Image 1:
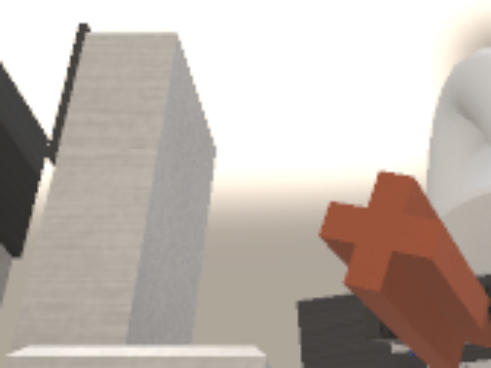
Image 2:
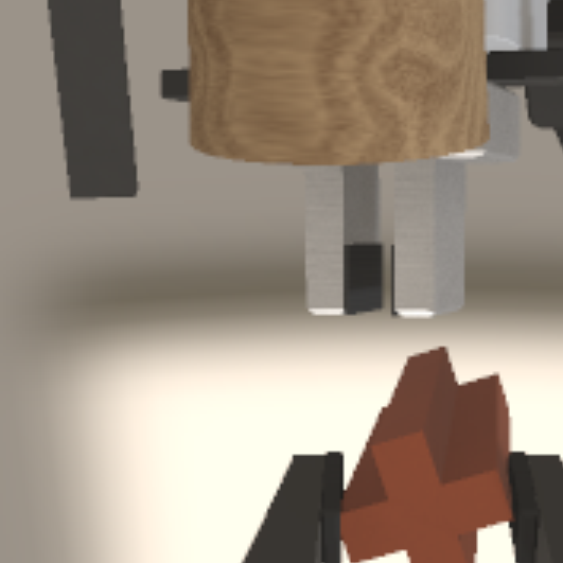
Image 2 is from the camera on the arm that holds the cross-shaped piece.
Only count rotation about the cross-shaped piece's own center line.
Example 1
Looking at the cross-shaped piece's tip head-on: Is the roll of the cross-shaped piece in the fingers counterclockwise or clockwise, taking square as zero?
clockwise

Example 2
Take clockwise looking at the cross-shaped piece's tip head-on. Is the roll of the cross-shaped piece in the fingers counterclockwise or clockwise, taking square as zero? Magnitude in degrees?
18° clockwise

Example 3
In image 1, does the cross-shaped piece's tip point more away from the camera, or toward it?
toward
